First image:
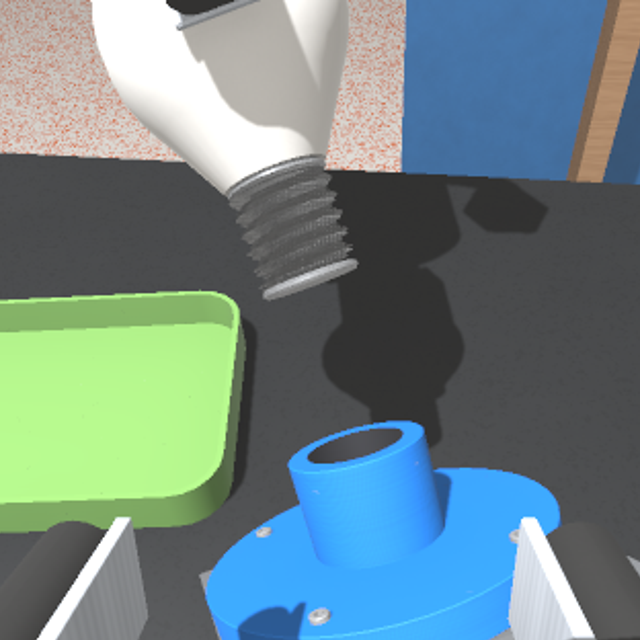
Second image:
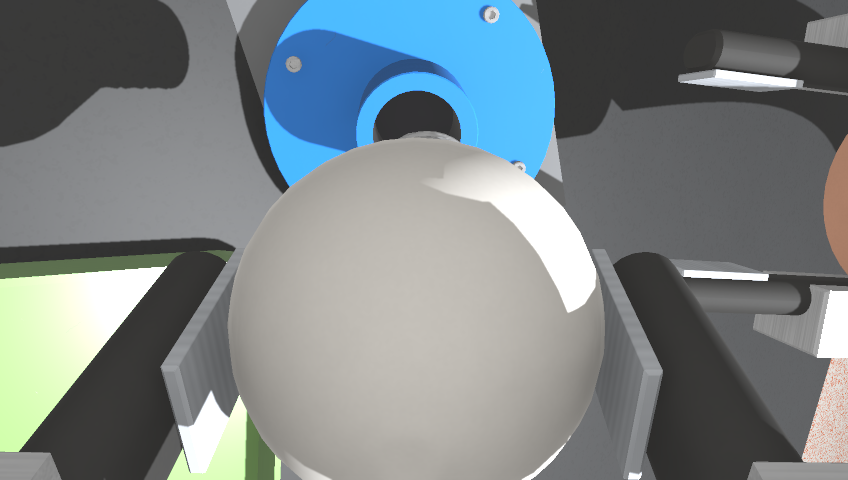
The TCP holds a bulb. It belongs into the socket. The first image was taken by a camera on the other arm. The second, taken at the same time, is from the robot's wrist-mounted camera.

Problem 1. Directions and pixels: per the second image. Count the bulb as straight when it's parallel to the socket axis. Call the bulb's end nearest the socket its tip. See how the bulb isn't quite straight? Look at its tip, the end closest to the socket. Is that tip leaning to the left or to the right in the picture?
Right
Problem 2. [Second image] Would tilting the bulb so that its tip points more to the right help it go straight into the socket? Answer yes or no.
no
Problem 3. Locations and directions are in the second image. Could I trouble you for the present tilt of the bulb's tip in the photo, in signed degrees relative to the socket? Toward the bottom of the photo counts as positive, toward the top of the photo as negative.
-4°
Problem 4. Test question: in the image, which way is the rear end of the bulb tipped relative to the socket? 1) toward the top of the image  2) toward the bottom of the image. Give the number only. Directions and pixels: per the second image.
2
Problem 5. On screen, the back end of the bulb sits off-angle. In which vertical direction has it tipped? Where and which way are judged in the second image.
Down
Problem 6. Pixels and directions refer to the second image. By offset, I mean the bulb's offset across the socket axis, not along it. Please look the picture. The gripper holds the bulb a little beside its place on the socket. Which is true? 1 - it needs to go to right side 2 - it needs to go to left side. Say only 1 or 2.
2
